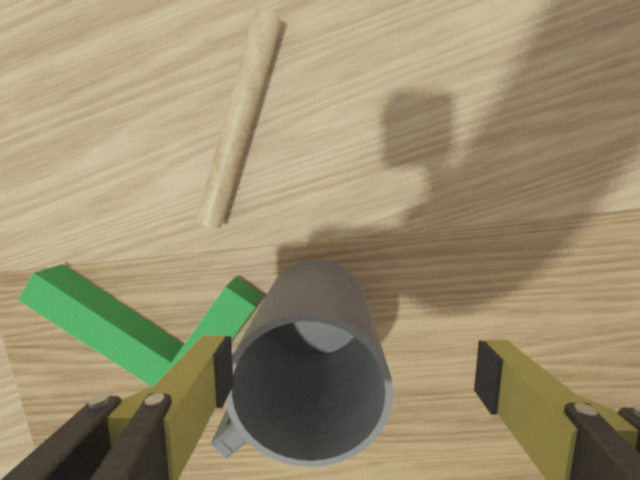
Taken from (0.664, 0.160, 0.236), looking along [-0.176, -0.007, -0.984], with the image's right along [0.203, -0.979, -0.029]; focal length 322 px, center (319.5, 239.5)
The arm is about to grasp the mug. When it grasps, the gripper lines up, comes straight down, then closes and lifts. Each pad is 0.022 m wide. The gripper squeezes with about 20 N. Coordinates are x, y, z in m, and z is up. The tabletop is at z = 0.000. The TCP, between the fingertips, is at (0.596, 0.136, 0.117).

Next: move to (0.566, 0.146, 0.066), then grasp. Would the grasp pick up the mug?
Yes

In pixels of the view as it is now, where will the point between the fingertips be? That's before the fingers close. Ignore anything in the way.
(317, 357)
